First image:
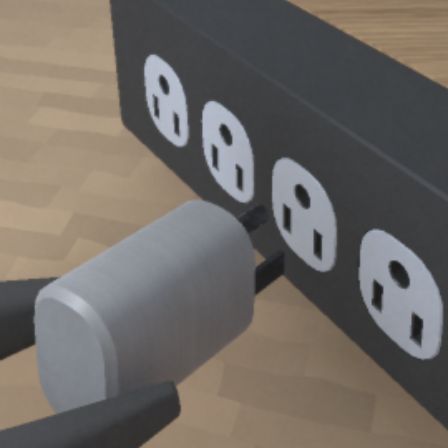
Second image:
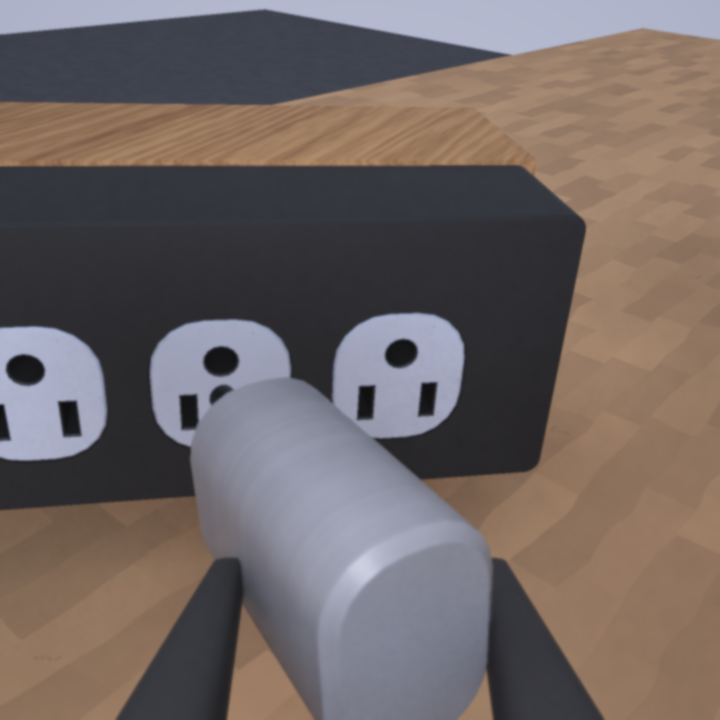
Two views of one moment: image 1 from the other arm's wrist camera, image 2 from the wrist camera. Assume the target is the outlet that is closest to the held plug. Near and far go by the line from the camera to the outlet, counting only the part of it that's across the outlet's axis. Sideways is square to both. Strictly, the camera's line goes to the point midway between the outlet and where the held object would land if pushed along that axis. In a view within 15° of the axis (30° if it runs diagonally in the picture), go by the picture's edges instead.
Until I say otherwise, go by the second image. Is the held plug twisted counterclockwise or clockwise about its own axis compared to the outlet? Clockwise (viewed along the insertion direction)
counterclockwise

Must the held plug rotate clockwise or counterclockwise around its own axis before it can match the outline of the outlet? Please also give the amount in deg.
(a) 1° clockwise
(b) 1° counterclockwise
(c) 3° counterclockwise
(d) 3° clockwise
d

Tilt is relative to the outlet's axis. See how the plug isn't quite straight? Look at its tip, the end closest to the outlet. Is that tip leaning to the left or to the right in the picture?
Left

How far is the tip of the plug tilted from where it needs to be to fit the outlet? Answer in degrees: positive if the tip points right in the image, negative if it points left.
-18°

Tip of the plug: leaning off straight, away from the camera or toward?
Away
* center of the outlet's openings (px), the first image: (302, 215)
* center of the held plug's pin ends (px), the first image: (262, 233)
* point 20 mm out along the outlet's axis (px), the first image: (236, 244)
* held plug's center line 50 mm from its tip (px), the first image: (119, 332)
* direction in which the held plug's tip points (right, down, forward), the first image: [0.65, -0.26, 0.71]
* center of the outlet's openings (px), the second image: (222, 388)
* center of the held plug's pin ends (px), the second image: (224, 425)
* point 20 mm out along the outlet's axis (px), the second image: (226, 450)
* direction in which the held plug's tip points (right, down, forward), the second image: [-0.48, -0.35, 0.80]
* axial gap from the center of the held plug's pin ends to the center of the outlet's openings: 12 mm
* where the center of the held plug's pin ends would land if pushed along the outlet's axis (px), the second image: (222, 388)
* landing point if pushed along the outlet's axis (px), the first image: (302, 215)
